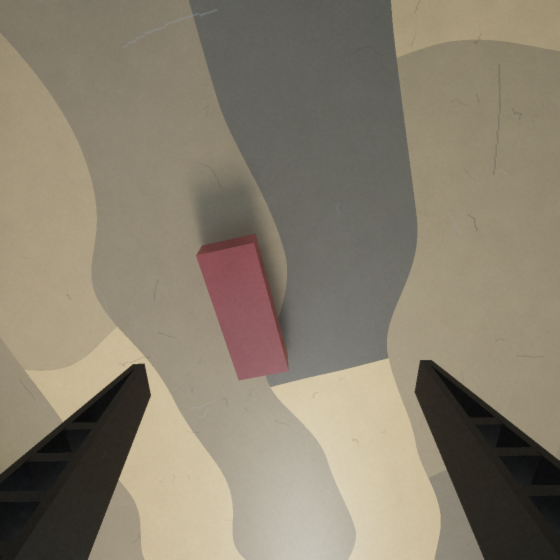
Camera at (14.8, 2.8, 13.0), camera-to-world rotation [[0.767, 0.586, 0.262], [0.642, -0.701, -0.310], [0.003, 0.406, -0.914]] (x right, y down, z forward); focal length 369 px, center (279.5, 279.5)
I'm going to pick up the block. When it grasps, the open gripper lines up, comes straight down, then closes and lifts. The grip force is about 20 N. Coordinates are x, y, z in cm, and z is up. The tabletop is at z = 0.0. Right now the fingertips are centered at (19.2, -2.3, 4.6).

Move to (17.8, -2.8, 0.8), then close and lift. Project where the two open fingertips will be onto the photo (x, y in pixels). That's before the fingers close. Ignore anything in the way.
(143, 301) and (347, 298)

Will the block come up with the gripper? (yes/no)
yes

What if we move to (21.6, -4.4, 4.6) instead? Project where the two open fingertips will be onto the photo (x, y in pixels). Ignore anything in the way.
(177, 459) and (417, 456)

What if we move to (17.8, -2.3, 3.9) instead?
(114, 339) and (376, 336)

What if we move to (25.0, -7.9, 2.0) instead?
(214, 487) and (388, 485)

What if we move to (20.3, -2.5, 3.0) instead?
(187, 368) and (416, 365)

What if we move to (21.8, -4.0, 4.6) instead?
(190, 455) and (431, 452)

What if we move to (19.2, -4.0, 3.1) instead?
(135, 382) and (362, 379)
